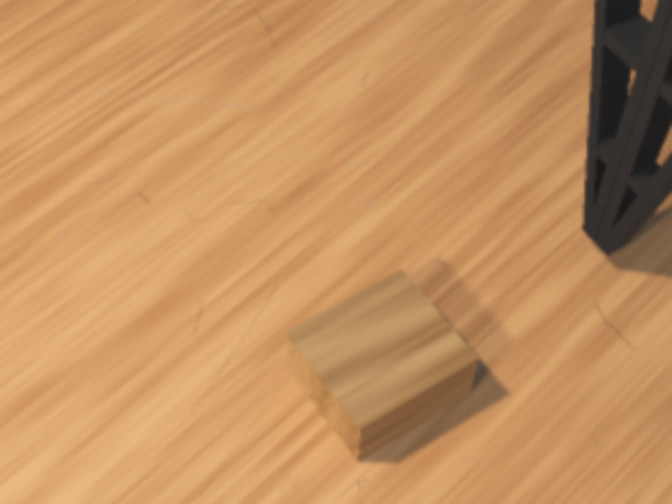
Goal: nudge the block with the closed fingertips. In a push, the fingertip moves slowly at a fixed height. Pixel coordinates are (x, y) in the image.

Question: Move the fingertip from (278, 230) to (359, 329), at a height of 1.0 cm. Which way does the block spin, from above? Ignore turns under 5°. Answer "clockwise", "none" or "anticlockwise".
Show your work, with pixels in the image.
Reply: In the image, it goes mostly down.
The center of mass is at (379, 364). Projected to the push's height, it's at (380, 356).
The push's line passes through the center of mass.
Pushing down, through the center of mass, slides it with almost no turn.
Answer: none
